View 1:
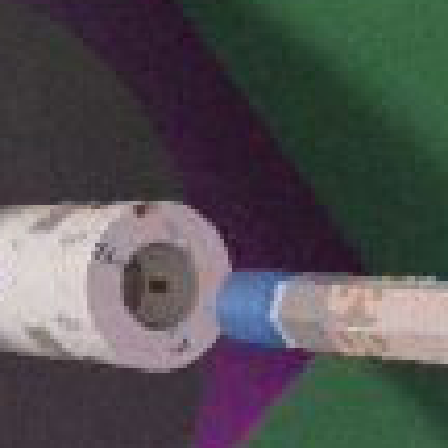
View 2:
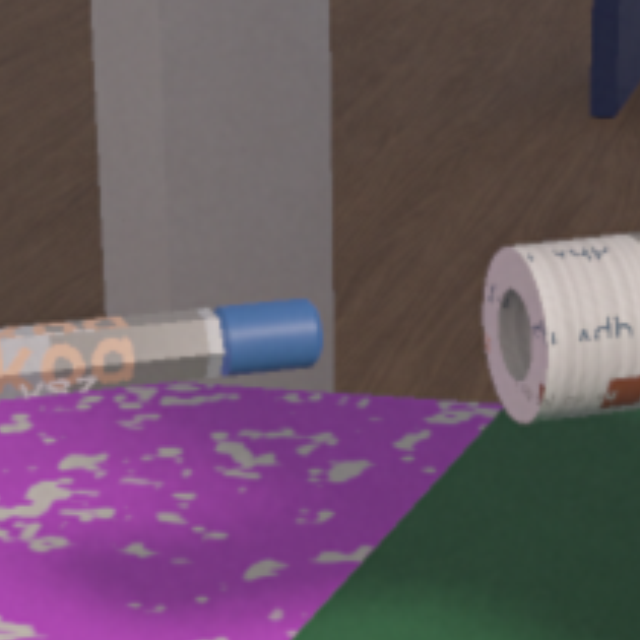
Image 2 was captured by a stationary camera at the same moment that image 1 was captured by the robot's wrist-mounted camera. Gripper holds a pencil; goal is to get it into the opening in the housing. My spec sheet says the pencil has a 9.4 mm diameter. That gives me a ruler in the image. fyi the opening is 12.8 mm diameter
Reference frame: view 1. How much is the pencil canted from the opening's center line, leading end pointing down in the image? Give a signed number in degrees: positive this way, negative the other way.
0

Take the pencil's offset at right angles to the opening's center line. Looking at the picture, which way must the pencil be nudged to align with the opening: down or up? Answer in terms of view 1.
Up

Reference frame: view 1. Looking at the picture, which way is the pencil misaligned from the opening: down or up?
Down

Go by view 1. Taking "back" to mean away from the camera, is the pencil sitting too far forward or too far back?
too far forward

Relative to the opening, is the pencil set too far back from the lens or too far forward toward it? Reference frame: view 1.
Too far forward toward the lens, 4 mm.

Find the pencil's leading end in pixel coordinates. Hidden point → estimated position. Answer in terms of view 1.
[242, 305]

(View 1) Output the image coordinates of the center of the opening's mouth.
[160, 285]

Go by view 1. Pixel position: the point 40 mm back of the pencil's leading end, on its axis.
[425, 319]

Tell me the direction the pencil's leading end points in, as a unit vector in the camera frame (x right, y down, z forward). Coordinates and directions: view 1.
[-0.63, -0.05, 0.77]

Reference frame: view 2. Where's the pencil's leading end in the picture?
[314, 332]

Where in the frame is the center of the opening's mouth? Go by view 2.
[514, 335]

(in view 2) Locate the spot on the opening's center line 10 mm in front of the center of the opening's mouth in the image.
[446, 343]

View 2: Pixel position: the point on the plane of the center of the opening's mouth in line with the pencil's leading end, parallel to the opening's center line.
[518, 309]

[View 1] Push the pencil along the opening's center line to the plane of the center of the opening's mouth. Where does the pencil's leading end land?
[136, 298]
